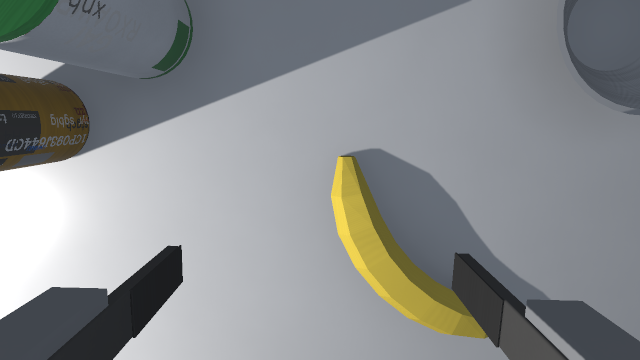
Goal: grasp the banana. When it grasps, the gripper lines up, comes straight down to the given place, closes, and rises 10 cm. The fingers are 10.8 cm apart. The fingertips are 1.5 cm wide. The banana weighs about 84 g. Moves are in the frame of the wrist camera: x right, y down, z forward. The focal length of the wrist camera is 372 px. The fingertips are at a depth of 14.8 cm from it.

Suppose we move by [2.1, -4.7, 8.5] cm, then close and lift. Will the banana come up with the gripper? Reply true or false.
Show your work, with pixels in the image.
Open fingertips: [266, 158] and [438, 163]
Their height above the table: 1.8 cm
Way in: clear.
Between the pads: nothing. They close 0.3 cm short of it.
Answer: false

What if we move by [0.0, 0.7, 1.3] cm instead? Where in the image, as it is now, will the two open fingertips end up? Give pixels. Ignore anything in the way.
[194, 272] and [443, 279]

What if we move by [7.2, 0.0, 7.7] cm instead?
[347, 234] and [525, 239]

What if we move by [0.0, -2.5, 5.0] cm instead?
[217, 194] and [419, 200]

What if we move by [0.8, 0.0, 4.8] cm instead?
[231, 243] and [435, 248]

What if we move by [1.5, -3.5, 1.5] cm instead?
[228, 176] and [474, 182]

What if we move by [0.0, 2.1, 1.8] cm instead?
[197, 301] and [438, 307]
